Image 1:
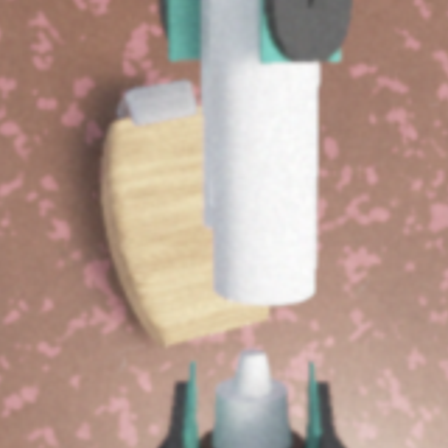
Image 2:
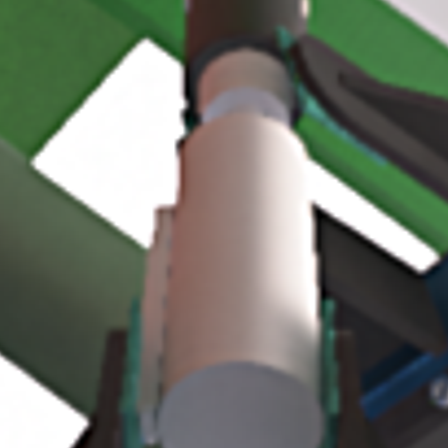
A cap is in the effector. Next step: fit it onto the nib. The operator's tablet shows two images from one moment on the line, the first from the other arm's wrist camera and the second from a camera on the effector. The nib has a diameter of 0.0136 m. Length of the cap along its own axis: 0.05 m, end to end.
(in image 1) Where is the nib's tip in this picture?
(251, 353)

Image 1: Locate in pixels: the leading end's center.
(263, 290)

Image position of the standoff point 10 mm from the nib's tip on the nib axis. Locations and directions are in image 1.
(251, 295)

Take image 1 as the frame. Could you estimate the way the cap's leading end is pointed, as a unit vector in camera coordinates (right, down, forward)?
[0.00, 0.97, 0.23]

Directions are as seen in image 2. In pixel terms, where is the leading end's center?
(241, 167)

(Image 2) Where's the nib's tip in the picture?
(245, 148)

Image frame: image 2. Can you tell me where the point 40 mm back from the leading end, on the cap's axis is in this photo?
(240, 365)

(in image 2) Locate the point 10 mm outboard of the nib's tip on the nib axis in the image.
(245, 188)

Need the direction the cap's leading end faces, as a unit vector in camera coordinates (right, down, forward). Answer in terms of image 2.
[0.01, -0.49, 0.87]

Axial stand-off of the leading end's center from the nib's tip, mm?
10.1 mm

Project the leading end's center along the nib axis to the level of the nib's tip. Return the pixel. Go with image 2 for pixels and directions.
(241, 128)

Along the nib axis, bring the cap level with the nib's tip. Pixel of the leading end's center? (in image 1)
(263, 347)

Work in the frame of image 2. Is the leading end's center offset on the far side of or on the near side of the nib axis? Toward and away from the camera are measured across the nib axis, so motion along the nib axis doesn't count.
Near side

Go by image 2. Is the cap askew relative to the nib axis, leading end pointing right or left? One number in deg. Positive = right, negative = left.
0
